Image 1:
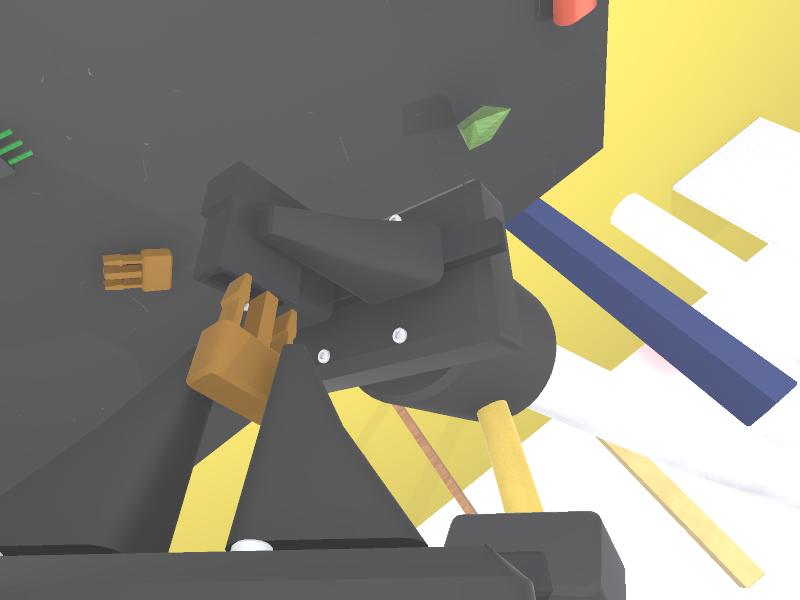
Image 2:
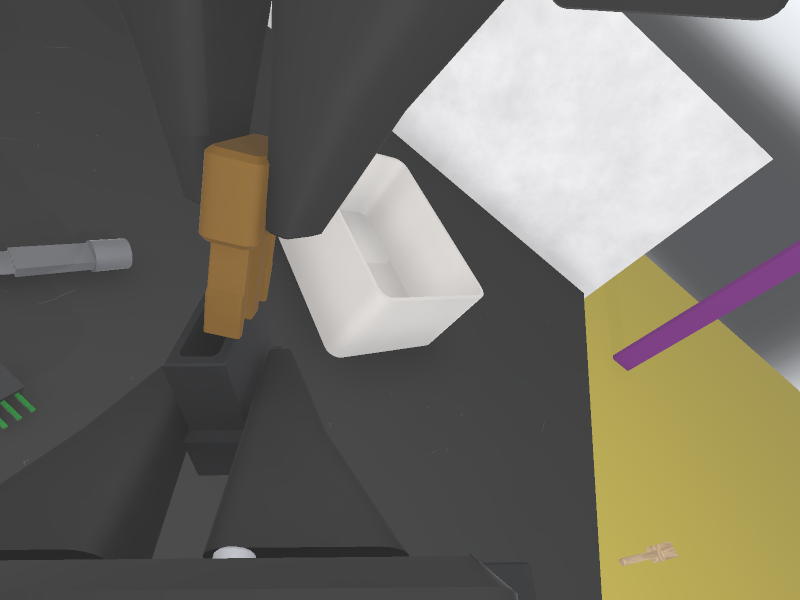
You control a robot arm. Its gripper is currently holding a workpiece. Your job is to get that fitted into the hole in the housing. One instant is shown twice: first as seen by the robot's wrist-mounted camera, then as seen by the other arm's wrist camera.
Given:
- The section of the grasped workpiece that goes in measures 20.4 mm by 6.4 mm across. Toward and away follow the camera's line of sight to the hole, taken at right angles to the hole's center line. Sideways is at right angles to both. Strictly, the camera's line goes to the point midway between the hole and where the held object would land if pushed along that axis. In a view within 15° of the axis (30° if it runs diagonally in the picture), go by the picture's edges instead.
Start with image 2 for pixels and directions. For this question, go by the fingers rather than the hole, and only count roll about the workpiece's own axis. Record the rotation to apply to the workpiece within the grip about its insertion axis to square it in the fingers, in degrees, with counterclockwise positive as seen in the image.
-32°
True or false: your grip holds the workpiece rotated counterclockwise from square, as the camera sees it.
True
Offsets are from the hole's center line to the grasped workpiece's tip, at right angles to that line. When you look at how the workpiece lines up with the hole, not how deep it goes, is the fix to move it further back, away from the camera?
Yes
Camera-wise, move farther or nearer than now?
Farther
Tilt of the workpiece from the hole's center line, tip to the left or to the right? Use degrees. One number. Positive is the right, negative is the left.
-19
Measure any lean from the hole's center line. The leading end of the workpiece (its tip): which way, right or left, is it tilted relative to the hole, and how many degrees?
Left, 19°
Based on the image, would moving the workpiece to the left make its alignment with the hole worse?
No
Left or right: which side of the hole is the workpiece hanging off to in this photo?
right
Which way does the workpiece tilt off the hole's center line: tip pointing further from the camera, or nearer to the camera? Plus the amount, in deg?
Nearer, 5°
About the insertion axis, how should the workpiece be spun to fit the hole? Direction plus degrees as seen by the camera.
CCW 2°
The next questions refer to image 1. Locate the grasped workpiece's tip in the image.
(264, 298)
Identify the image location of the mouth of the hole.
(247, 292)
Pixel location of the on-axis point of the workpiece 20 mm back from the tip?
(251, 358)
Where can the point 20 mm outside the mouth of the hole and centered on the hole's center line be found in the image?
(234, 362)
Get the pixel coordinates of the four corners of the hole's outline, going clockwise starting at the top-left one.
(203, 280), (221, 271), (286, 303), (269, 309)
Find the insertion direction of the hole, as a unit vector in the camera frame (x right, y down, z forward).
[0.01, -0.89, 0.46]
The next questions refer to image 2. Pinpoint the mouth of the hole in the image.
(215, 319)
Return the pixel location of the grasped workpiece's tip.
(238, 313)
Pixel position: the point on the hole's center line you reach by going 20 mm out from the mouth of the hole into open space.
(187, 231)
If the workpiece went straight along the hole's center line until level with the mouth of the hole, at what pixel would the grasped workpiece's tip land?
(241, 324)
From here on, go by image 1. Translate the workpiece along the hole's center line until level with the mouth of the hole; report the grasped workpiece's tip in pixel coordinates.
(266, 289)
